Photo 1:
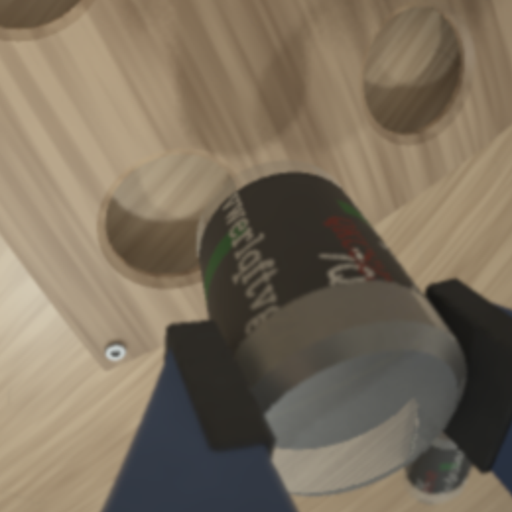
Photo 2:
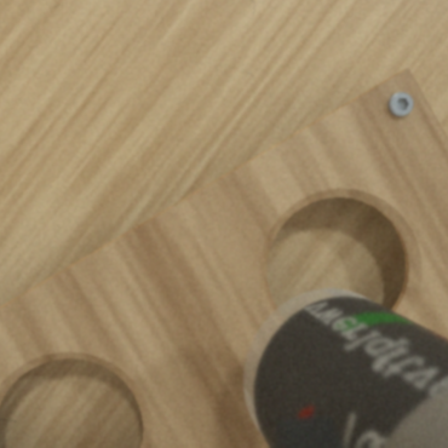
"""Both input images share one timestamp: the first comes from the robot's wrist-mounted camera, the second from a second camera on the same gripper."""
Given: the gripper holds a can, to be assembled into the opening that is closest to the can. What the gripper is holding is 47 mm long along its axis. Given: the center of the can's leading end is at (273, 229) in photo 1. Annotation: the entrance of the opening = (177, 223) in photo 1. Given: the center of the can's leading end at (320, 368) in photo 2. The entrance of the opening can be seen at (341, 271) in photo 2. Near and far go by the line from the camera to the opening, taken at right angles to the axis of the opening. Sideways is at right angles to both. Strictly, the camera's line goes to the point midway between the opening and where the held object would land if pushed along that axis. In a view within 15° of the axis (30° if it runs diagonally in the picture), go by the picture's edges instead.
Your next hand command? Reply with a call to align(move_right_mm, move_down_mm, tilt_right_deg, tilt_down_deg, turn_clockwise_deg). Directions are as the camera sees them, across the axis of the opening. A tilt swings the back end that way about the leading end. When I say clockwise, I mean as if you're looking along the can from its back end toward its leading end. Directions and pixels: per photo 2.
align(11.3, -10.5, -9, 0, 0)
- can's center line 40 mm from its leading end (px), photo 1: (340, 389)
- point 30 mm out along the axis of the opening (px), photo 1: (213, 304)
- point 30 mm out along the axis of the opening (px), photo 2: (404, 313)
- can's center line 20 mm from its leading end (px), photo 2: (387, 428)
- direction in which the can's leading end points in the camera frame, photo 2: [-0.21, -0.01, 0.98]
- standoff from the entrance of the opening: 24 mm
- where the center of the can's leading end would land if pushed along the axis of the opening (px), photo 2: (286, 323)
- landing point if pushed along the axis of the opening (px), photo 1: (232, 175)
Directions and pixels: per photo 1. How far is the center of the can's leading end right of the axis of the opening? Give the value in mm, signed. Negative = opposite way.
15
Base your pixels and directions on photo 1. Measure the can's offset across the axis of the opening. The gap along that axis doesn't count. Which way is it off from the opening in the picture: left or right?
Right
